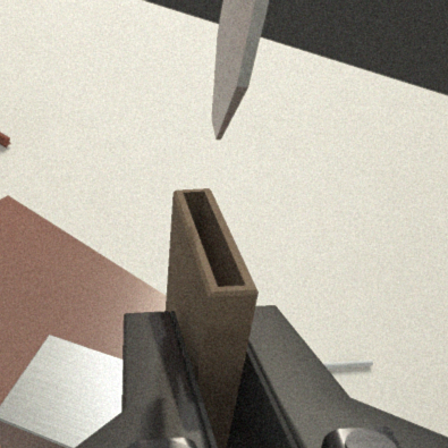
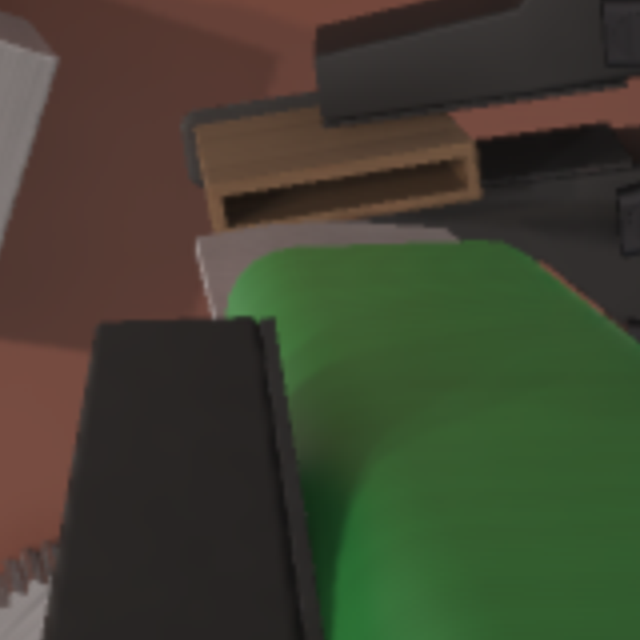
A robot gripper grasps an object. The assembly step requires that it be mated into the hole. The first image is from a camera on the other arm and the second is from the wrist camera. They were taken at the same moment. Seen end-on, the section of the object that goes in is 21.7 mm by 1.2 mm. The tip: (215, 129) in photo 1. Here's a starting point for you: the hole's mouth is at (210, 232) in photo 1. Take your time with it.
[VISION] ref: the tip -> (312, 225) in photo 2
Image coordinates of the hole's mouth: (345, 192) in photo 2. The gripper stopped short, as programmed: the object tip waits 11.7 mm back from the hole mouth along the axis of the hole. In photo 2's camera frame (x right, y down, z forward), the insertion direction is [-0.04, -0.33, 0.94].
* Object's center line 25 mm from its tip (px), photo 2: (343, 274)
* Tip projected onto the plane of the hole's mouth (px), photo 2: (299, 196)
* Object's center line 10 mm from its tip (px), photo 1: (234, 37)
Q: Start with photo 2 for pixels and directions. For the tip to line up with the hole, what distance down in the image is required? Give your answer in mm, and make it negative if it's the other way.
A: -0.3
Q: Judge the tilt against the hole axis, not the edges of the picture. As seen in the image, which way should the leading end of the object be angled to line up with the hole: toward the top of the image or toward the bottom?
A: top
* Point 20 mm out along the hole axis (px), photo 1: (230, 65)
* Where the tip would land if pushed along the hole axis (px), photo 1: (206, 216)
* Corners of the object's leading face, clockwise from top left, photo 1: (211, 119), (215, 119), (220, 140), (215, 139)
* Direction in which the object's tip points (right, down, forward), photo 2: [-0.04, -0.24, 0.97]
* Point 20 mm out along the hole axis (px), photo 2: (372, 244)
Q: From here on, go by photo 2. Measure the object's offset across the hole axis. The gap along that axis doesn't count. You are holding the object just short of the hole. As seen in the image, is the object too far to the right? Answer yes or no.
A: No
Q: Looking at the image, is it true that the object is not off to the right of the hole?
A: Yes
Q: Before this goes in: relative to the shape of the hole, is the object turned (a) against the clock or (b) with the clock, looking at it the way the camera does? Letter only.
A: b
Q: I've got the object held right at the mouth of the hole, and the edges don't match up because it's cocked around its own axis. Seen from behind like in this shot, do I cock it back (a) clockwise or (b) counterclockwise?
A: b
